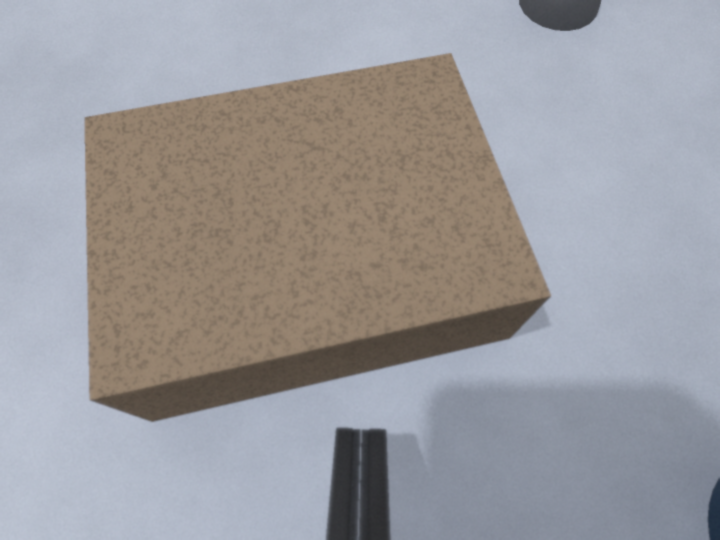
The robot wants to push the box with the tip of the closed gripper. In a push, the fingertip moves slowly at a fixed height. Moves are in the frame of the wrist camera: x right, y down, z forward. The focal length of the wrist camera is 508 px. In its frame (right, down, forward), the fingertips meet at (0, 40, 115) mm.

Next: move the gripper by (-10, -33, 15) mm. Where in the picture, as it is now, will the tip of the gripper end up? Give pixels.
(321, 295)

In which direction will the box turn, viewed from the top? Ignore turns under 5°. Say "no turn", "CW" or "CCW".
no turn
